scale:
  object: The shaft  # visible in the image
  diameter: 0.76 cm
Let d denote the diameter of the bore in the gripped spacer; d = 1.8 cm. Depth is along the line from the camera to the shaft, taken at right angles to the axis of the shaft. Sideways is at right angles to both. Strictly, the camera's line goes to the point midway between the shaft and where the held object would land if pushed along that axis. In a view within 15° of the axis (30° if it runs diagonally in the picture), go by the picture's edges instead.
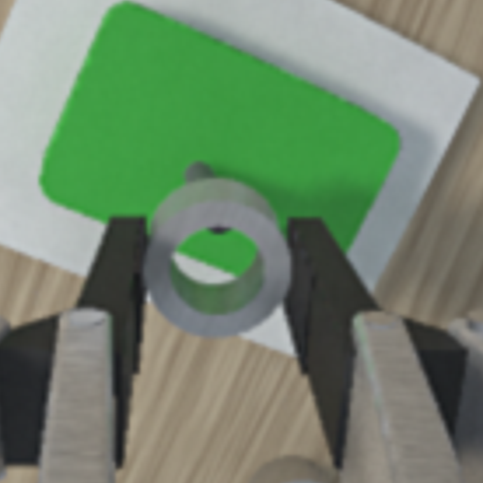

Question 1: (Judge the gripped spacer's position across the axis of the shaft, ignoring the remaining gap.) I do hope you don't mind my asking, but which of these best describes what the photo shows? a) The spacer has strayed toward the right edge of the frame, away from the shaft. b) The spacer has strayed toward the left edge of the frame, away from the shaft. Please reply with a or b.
b

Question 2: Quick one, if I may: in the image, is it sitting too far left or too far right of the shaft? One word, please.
left

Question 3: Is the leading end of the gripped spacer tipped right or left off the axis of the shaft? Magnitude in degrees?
5.6 deg right

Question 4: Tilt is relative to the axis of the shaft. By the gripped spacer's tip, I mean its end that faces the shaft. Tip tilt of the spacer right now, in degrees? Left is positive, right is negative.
-5.6°

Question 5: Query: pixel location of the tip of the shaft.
(220, 217)

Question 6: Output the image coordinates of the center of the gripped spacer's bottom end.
(214, 243)

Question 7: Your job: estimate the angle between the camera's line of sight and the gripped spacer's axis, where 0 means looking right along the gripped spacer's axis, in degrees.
19.6

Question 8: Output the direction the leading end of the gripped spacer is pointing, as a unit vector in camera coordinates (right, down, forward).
[0.03, -0.30, 0.95]

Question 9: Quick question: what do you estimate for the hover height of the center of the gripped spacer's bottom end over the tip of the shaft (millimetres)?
7

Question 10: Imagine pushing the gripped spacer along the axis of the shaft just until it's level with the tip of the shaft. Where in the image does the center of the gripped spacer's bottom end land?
(209, 232)
